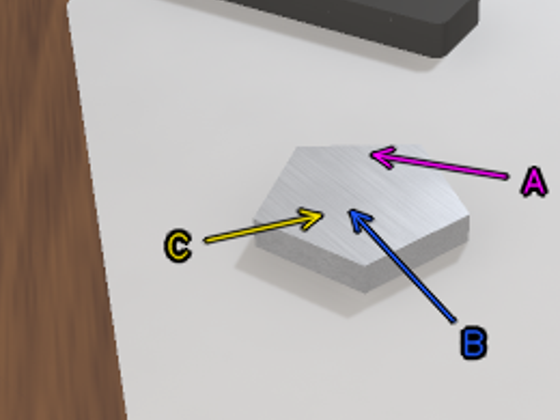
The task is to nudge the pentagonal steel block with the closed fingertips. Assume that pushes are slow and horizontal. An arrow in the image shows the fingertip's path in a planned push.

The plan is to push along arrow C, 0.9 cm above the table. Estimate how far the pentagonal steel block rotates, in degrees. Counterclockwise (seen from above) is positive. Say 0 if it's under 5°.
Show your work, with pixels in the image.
The push goes from (206, 240) to (319, 215).
In the image, it goes mostly right.
The center of mass is at (361, 209).
The push's line passes through the center of mass.
Pushing right, through the center of mass, slides it with almost no turn.
Answer: 0
